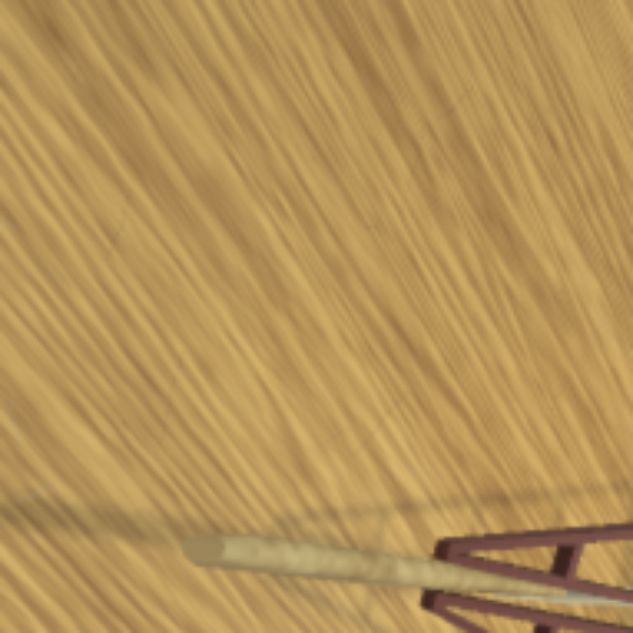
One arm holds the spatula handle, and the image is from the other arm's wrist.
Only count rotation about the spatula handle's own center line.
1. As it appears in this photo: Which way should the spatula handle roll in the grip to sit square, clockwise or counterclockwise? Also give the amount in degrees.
15 deg clockwise
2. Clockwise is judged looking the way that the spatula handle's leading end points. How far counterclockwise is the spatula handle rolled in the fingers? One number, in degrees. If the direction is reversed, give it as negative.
-15
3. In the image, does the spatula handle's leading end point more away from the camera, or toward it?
toward
